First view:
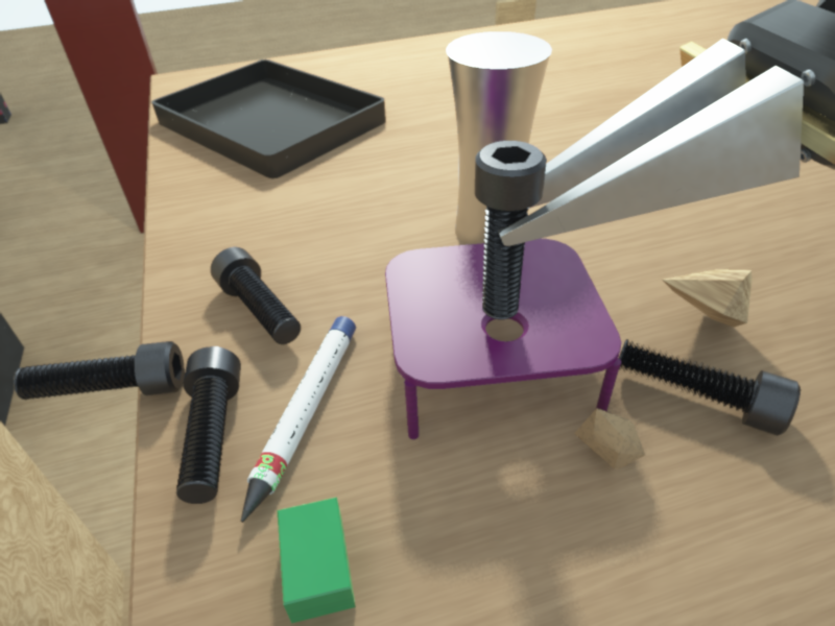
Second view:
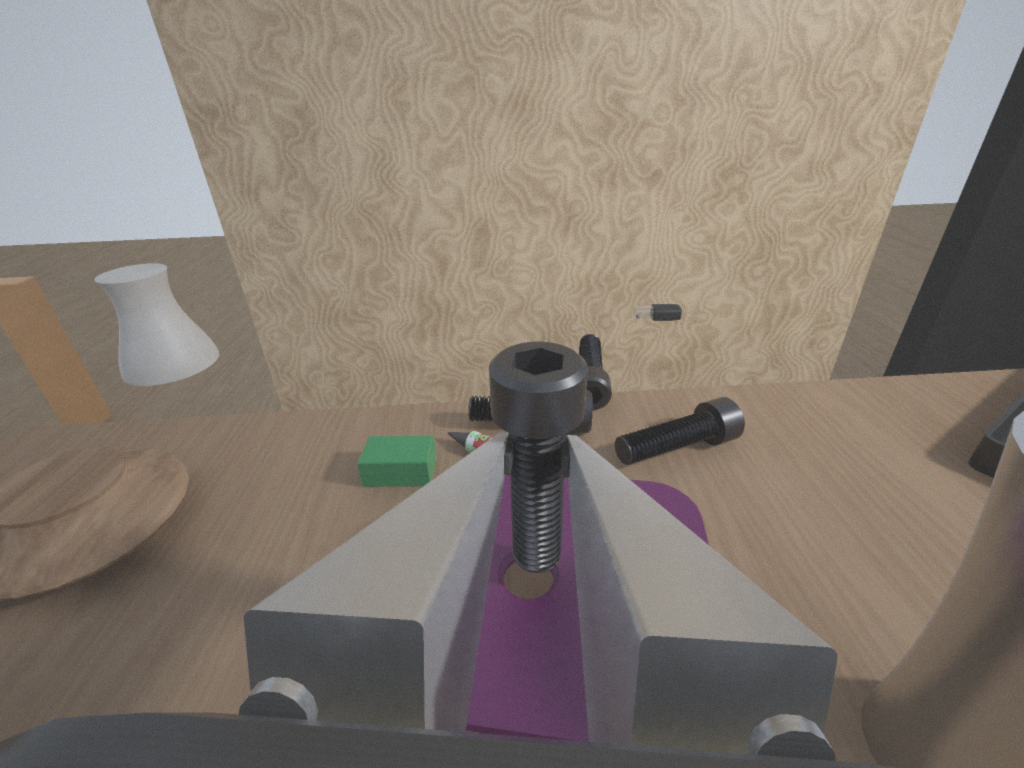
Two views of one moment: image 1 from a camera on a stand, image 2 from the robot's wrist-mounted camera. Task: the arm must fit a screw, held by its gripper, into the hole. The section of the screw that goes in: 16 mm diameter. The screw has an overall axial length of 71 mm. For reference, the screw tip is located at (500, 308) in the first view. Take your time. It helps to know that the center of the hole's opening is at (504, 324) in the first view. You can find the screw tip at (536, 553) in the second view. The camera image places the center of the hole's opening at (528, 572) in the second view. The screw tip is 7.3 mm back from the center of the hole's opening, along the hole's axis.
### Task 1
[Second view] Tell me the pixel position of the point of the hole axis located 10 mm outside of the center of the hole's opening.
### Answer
(527, 552)

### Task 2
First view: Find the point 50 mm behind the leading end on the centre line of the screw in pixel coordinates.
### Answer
(507, 207)

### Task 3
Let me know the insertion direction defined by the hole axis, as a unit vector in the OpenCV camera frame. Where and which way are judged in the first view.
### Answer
[0.04, 0.74, 0.67]

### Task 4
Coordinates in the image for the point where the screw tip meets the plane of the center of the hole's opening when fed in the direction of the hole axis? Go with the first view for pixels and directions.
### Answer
(499, 320)

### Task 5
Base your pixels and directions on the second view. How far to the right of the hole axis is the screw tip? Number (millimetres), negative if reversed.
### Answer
2.9

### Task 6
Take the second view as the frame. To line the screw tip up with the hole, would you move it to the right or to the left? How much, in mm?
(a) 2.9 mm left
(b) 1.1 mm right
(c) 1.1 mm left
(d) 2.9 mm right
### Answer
a

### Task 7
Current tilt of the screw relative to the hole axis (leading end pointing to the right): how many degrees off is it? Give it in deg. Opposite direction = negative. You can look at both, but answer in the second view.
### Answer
-0.4

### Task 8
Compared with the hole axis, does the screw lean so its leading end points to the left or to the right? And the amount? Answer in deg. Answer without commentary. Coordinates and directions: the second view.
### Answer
Left, 0.4 degrees

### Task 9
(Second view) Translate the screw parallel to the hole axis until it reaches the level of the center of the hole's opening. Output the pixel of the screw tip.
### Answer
(536, 568)

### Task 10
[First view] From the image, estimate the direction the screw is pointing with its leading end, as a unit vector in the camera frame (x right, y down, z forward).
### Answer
[0.04, 0.74, 0.67]

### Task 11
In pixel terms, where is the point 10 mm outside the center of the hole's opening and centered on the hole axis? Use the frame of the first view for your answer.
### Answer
(506, 307)

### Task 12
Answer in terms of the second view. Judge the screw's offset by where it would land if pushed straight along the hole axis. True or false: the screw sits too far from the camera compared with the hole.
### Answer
True

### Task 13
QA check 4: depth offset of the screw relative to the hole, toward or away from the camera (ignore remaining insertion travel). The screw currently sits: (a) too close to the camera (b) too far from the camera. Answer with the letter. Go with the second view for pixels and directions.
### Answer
b

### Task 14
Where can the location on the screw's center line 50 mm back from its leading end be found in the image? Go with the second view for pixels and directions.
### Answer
(537, 429)
